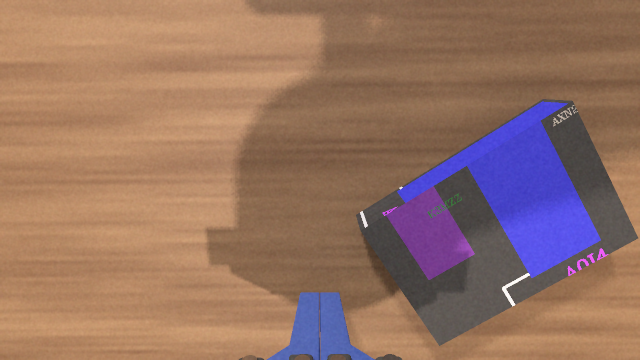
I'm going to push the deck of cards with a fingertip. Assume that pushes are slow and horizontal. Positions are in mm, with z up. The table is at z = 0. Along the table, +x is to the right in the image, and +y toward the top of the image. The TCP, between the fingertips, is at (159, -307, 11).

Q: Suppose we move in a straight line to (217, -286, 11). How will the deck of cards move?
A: It slides, and turns counterclockwise by about 10° (seen from above).
